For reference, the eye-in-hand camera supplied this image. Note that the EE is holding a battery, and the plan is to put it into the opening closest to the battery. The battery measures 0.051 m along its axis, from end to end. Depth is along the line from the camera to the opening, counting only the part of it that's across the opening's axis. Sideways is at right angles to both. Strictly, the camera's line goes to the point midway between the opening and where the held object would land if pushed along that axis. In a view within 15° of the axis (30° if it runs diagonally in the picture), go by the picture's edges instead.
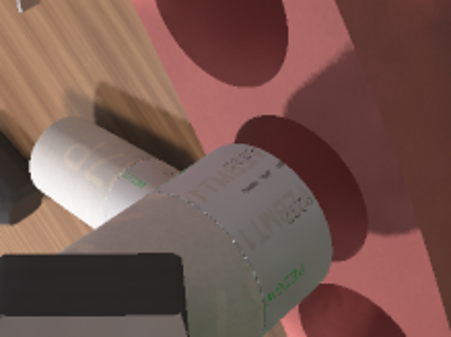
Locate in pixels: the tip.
(264, 219)
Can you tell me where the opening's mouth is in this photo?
(297, 191)
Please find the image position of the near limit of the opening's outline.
(338, 154)
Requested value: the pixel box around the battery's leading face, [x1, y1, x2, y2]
[202, 142, 333, 290]
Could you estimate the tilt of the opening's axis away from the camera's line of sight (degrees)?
55°
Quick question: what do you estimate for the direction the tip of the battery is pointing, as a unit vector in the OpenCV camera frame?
[0.78, -0.44, 0.45]
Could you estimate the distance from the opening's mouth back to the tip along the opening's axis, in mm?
10.5 mm
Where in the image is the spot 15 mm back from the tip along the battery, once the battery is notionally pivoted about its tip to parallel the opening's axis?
(195, 277)
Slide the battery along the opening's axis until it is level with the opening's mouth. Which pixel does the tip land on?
(306, 182)
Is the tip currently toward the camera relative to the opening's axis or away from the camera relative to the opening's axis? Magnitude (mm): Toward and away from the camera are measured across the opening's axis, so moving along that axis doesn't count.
toward, 3.6 mm
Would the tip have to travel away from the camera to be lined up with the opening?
yes
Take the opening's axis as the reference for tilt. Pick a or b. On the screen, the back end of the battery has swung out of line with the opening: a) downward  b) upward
b
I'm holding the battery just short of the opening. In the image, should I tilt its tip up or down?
Up
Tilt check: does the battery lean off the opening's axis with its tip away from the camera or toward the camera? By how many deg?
away, 5°
